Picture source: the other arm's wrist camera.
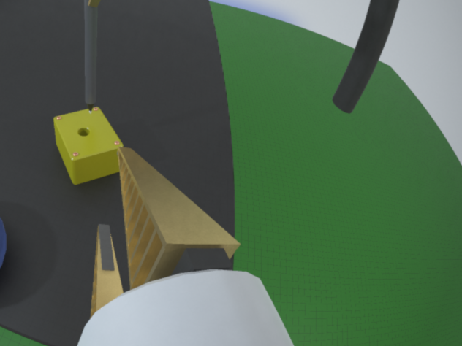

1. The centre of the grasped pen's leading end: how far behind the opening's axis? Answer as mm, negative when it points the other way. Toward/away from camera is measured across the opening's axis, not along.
20.1

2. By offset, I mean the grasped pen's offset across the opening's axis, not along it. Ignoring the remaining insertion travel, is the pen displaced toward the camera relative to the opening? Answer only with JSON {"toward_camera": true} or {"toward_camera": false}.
{"toward_camera": false}
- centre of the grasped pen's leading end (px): [90, 113]
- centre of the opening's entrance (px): [83, 131]
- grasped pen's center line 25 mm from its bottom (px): [90, 93]
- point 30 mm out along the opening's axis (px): [83, 108]
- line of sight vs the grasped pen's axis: 51°
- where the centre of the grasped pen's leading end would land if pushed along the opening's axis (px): [90, 118]
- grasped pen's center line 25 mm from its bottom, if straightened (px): [90, 93]
